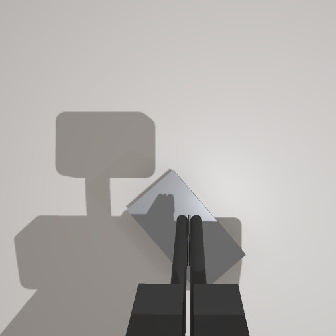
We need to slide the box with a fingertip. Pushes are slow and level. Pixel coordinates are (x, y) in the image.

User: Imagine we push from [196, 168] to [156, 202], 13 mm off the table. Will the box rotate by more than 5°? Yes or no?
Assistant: Yes
